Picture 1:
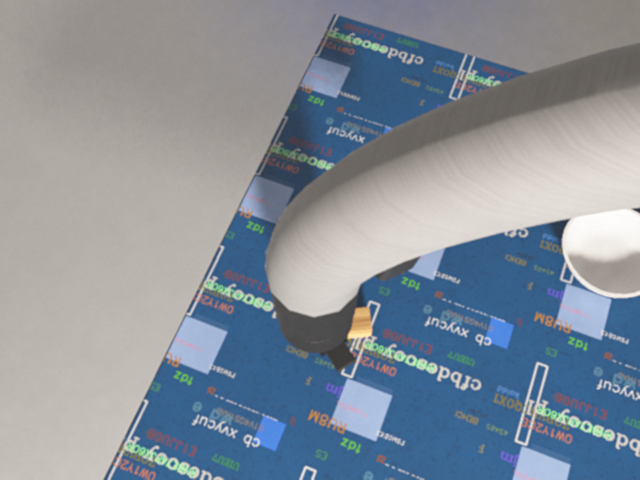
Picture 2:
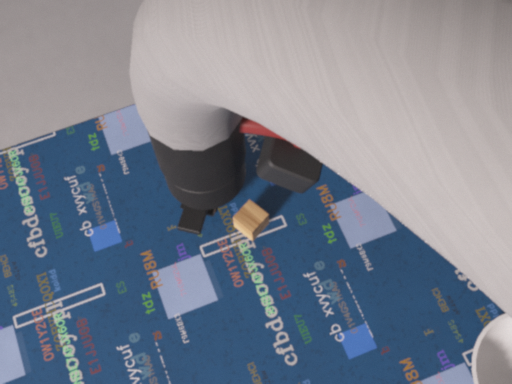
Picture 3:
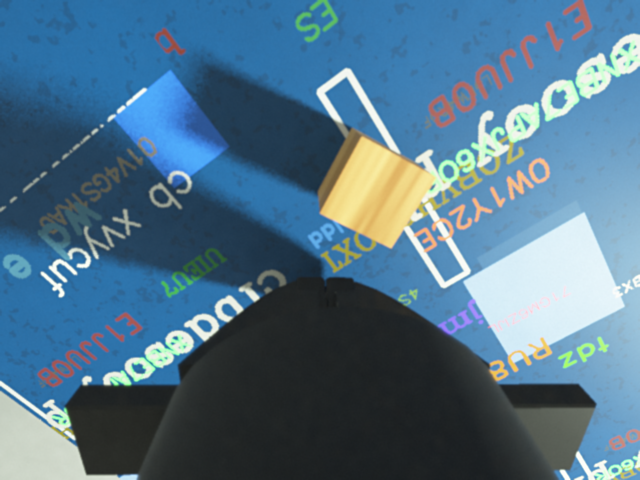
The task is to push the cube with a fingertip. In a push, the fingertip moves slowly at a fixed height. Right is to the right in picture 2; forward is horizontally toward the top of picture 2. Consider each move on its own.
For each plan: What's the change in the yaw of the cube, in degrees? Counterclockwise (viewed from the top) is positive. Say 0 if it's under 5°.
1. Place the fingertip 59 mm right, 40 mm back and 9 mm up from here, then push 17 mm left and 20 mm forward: 26
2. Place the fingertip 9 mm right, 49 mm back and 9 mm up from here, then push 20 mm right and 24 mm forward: 0
